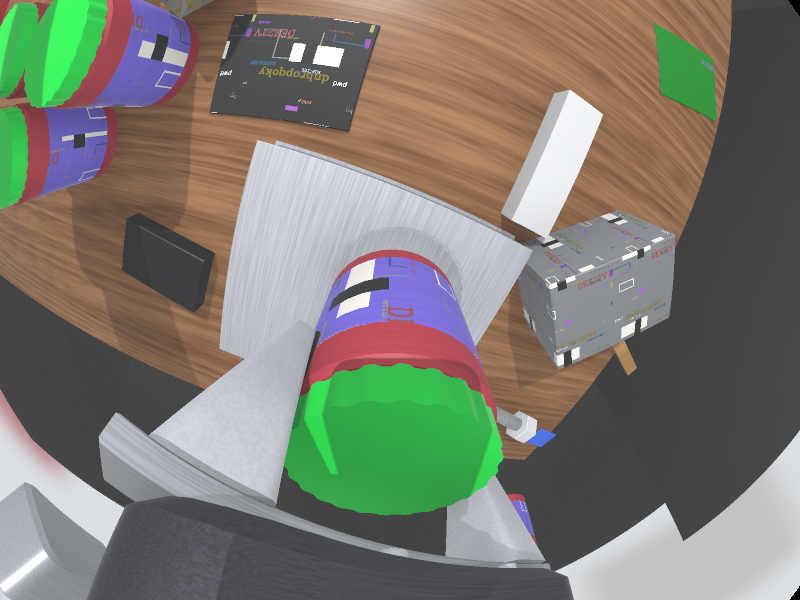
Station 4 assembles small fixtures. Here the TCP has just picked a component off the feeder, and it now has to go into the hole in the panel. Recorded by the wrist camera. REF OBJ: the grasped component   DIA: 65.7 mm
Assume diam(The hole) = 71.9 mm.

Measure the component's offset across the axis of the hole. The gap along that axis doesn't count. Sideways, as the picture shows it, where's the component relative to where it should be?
Too far left
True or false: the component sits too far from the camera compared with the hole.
True
